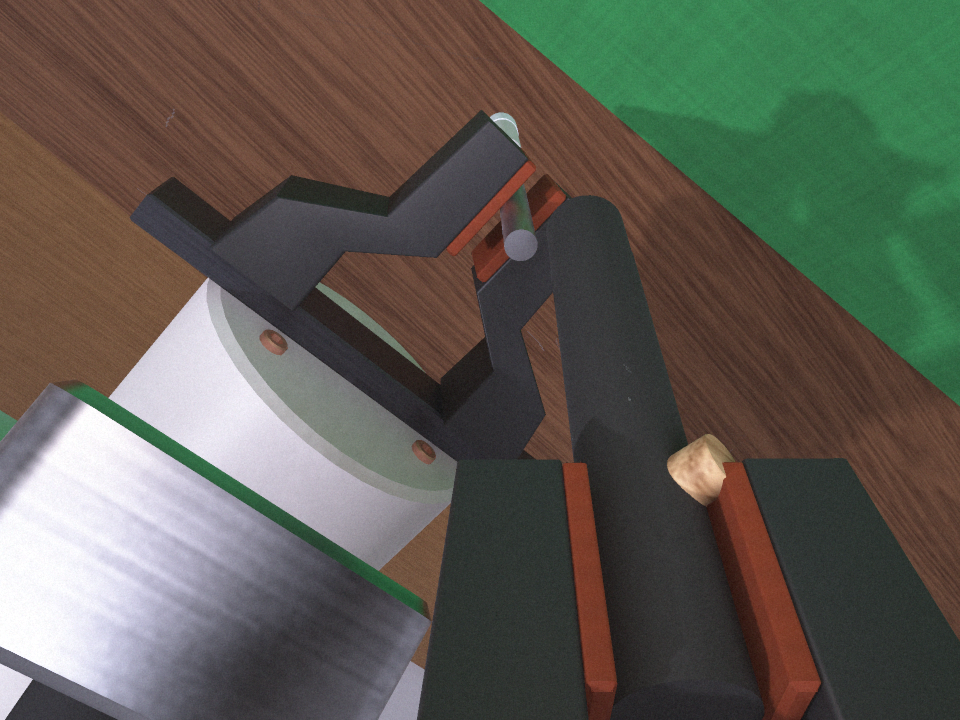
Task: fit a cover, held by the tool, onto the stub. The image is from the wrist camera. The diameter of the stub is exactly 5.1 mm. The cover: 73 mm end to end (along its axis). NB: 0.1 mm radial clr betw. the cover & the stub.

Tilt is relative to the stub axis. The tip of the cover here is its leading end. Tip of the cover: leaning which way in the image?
Right
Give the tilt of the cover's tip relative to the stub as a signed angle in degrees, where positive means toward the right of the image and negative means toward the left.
+4°
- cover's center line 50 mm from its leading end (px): (636, 485)
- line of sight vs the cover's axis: 30 deg
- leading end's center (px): (584, 229)
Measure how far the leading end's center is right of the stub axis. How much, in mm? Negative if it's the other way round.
9.8
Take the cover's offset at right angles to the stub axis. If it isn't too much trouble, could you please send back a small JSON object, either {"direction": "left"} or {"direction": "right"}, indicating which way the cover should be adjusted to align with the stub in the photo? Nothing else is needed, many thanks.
{"direction": "left"}
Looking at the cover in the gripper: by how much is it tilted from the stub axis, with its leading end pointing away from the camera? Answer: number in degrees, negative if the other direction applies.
-9
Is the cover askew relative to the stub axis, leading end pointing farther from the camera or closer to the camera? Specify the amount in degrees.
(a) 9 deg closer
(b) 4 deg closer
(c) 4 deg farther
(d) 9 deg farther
a
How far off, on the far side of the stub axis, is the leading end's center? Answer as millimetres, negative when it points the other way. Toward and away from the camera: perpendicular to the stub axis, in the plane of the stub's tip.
-0.5
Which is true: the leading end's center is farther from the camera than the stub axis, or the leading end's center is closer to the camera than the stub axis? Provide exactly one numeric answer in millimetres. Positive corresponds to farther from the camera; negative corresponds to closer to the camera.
-0.5
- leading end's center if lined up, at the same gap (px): (521, 250)
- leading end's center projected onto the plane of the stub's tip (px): (582, 223)
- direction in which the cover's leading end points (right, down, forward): [0.01, -0.63, 0.77]
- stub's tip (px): (520, 245)
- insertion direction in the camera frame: [-0.01, -0.49, 0.87]
